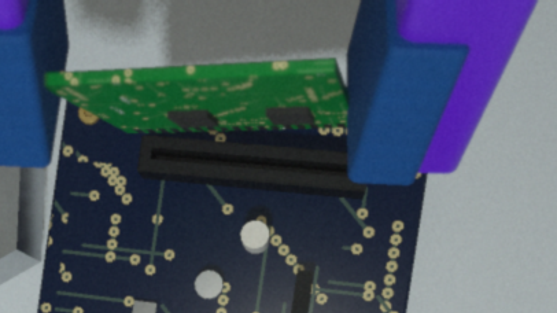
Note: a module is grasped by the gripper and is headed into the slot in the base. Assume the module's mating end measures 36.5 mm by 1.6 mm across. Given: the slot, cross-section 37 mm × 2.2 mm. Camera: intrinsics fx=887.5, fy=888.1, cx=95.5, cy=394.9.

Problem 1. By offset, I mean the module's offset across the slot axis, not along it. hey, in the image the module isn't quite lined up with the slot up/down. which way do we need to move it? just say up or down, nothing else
down
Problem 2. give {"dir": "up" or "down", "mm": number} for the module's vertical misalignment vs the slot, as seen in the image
{"dir": "up", "mm": 1}
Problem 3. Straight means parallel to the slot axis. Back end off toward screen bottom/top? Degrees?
Toward screen bottom, 6°
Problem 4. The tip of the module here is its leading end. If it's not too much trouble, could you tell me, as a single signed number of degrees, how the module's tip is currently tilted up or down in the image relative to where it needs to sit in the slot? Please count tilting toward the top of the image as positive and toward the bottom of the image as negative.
+6°
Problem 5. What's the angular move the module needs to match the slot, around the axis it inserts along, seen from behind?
5 degrees clockwise
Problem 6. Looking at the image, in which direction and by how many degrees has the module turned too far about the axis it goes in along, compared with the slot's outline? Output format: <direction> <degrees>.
counterclockwise 5
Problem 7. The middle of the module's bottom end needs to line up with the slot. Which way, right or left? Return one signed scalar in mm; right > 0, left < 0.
+1
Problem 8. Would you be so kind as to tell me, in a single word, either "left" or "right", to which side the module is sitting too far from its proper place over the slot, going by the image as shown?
left
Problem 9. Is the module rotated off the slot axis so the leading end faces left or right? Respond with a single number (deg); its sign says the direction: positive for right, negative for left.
+8
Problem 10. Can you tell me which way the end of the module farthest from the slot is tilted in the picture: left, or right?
Left
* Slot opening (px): [250, 162]
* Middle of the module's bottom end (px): [237, 125]
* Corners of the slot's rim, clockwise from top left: [151, 147], [356, 165], [354, 177], [150, 159]
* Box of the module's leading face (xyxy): [128, 116, 356, 133]
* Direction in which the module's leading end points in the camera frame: [0.34, -0.11, 0.93]
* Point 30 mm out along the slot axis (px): [242, 111]
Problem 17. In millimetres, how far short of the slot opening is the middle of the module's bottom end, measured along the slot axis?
Unclear when looking along the axis: probably 14 to 32 mm. A side view would settle it.
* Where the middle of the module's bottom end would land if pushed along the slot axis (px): [244, 157]
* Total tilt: 10°
